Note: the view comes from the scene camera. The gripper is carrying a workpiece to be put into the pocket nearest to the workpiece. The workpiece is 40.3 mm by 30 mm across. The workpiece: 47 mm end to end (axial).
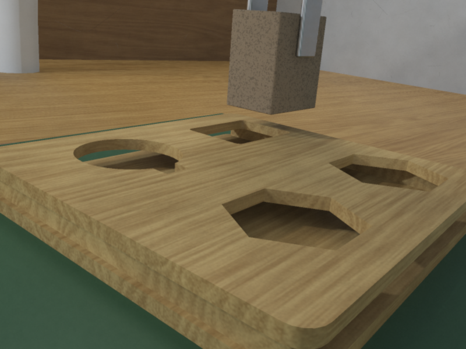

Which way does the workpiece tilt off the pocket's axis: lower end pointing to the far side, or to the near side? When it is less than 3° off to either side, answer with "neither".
neither
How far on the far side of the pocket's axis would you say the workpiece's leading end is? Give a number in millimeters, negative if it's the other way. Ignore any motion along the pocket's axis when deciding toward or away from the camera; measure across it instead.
18.3
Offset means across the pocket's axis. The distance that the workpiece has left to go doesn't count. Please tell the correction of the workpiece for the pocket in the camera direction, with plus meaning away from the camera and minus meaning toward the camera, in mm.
-18.3 mm
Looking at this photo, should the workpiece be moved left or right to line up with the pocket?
It should be moved left.
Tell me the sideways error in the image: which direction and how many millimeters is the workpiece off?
Right, 14.5 mm
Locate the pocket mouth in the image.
(241,130)
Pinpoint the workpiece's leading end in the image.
(271,106)
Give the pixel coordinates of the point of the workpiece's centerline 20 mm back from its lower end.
(275,68)
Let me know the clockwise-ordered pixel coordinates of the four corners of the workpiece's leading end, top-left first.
(225,104), (272,98), (316,107), (271,115)
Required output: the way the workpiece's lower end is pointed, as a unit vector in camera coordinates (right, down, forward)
[-0.07, 0.95, 0.31]
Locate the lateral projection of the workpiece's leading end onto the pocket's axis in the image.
(243,109)
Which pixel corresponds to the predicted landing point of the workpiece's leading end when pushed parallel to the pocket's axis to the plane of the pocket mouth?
(269,126)
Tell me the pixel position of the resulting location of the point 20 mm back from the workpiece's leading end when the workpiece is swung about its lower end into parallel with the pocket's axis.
(275,68)
